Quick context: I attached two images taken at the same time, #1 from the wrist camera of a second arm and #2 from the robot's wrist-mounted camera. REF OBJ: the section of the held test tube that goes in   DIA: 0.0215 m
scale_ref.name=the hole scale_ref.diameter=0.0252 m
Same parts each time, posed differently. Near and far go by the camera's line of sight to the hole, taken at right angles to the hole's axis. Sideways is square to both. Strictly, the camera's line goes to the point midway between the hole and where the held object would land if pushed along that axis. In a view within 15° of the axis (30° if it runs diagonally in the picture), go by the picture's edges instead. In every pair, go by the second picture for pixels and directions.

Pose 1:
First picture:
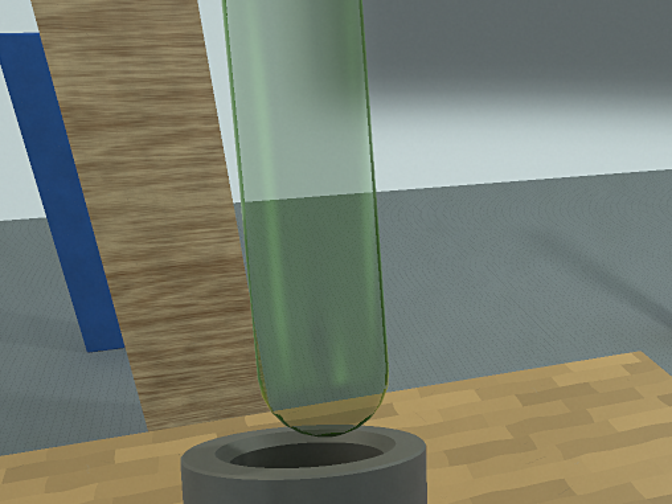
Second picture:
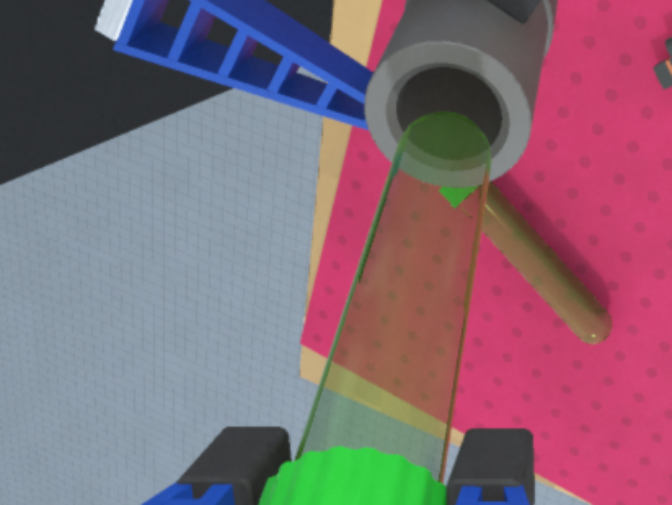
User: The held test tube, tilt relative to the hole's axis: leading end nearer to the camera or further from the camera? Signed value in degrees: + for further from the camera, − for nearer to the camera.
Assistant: 3
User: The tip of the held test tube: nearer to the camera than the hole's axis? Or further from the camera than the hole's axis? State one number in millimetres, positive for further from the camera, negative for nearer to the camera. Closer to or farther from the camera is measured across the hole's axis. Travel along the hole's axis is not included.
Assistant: 3.5
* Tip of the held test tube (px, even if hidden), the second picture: (449, 136)
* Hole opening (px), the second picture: (447, 119)

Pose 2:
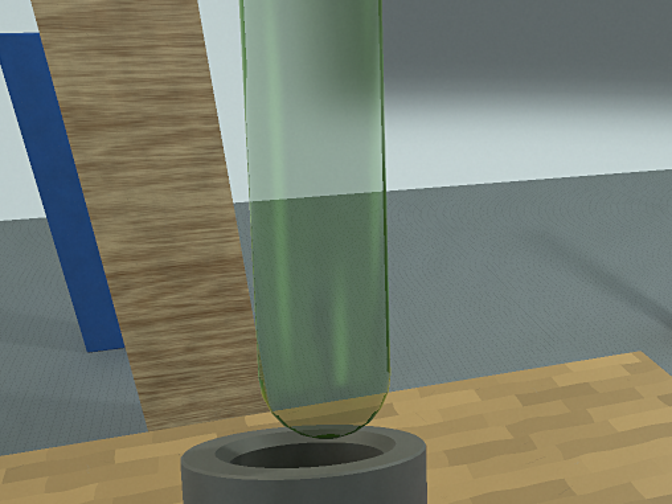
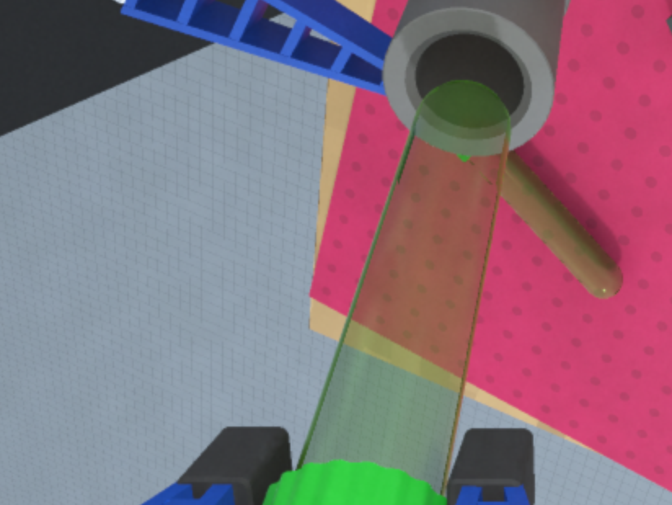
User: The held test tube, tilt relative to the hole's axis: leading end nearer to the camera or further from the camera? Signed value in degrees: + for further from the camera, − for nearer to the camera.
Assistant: 0
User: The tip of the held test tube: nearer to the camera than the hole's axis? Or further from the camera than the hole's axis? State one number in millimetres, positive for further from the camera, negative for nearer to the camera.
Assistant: 3.3
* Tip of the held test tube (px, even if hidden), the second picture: (469, 103)
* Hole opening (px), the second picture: (468, 87)
